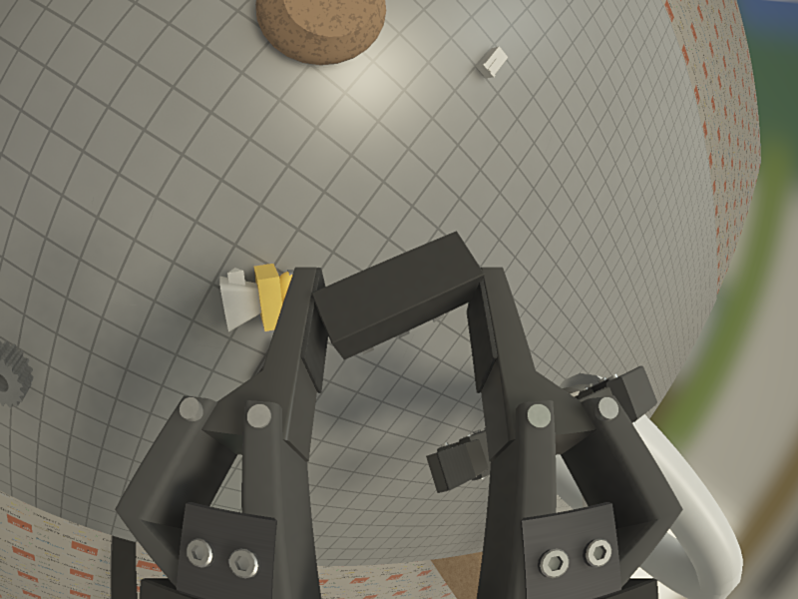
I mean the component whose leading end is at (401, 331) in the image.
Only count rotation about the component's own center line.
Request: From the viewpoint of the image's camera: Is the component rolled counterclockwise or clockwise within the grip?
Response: counterclockwise
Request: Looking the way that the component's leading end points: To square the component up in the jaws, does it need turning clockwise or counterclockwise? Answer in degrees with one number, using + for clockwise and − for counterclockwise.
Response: 25
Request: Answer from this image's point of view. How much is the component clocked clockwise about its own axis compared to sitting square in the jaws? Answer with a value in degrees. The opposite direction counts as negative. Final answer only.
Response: -25
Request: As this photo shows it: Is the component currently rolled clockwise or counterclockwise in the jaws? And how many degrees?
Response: 25° counterclockwise
